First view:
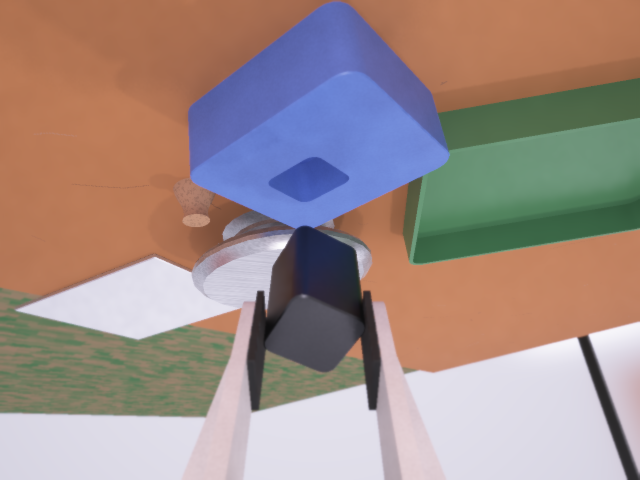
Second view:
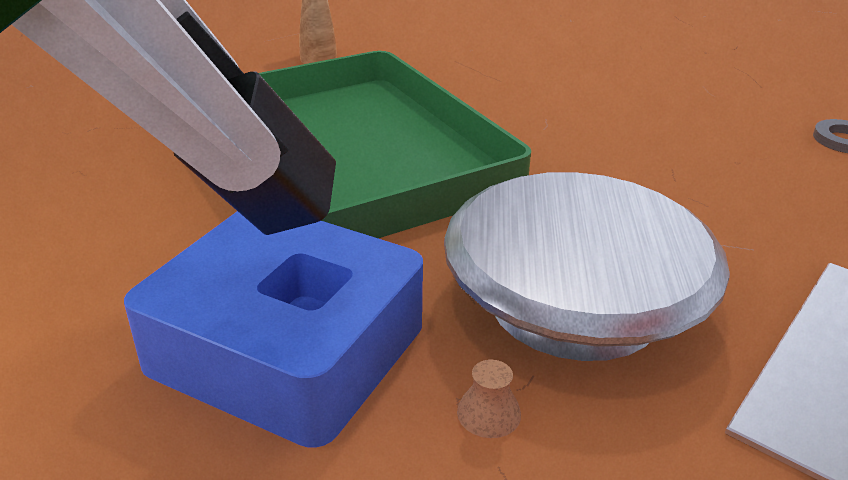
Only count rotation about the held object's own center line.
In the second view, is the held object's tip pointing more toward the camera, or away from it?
away

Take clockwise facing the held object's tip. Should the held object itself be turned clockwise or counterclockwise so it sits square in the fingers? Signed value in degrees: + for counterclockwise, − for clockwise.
-29
